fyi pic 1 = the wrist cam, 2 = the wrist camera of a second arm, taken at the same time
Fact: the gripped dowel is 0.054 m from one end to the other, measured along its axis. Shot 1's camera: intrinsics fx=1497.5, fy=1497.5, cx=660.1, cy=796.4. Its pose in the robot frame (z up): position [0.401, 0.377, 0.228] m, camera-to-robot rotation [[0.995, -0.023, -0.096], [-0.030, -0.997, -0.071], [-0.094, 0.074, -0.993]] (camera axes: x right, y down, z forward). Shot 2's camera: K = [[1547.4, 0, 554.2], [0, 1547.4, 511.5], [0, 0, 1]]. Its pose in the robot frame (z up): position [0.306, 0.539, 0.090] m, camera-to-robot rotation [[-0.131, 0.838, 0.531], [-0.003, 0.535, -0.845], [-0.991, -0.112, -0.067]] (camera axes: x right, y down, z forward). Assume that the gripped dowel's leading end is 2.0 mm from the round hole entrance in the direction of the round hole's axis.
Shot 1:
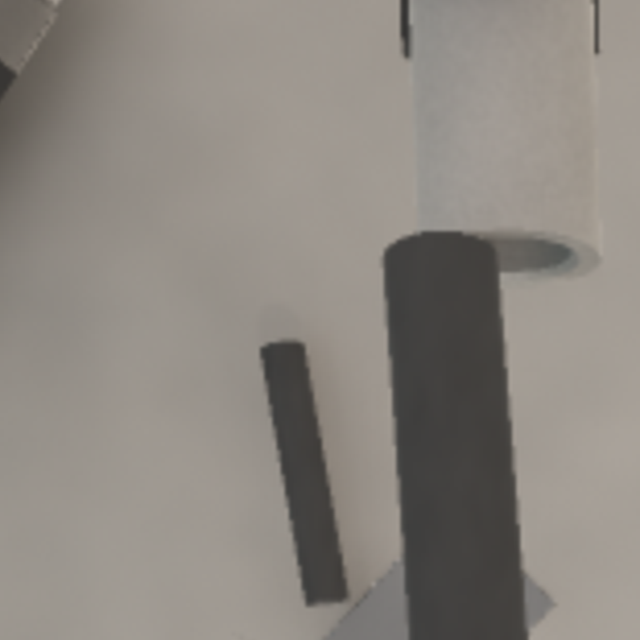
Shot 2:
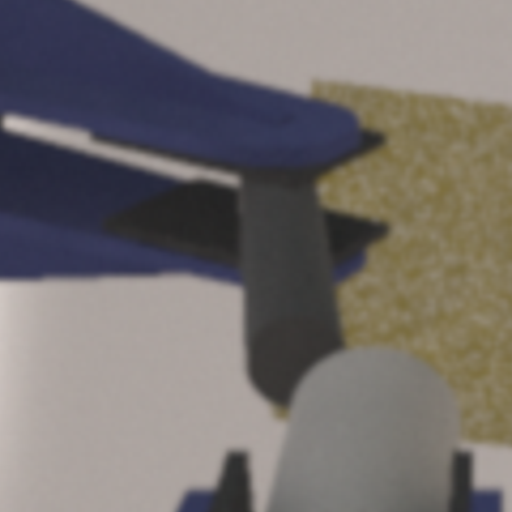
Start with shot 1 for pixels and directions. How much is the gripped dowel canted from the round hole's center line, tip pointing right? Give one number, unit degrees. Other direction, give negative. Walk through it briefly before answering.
Tip at (440, 259)
30 mm back along its center line: (467, 618)
If it were straight, that would be at (452, 628)
The difference has a component of 15.9 px right
At about 12.49 px/mm, that's 15.9 / 12.49 = 1.3 mm
Its tail end leans asin(1.3 / 30) = 2° that way, so its tip points left
=> -2

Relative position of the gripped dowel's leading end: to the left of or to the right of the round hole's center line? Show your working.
Tip at (440, 259), round hole at (509, 260)
Gap along the axis ≈ 2.0 mm
Pushed straight in, it lands at (439, 234)
Its miss has a component of 69.2 px left
Scale that way ≈ 12.02 px/mm
Offset = 69.2 / 12.02 = 5.8 mm
=> Left

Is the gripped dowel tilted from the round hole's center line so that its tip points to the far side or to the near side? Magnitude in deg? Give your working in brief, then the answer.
If it were straight, the gripped dowel would be seen about 73° from end-on
It's seen about 63° from end-on
Its tail end leans 73 - 63 = 10° to the near side, so its tip points to the far side
=> 10 degrees to the far side

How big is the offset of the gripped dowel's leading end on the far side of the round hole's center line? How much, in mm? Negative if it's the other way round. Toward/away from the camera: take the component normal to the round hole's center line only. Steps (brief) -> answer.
Shot 1: tip at (440, 259), round hole at (509, 260)
Shot 2: tip at (297, 363), round hole at (376, 423)
Let g be the gap along the axis, d the offset away from shot 1's camera, and s the offset to the right in shot 1
s ≈ -5.8 mm
In shot 1 it looks -0.1 mm out along the axis: 0.95 g + 0.3 d + 0.01 s = -0.1
In shot 2 it looks -7.9 mm across the axis (right is positive): 0.97 d + 0.26 s = -7.9
Solving: g = 2.0 mm, d = -6.6 mm
=> -6.6
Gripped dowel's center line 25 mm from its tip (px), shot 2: (287, 268)
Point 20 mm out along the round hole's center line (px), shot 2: (390, 328)
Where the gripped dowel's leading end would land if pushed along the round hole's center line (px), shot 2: (294, 373)

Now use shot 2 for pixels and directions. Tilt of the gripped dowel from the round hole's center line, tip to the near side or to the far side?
Near side

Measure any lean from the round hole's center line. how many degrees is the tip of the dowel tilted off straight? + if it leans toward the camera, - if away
+5°

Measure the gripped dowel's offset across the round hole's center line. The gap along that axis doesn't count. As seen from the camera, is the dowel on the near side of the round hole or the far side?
near

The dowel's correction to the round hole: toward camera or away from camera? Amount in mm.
Away from camera, 3.4 mm.
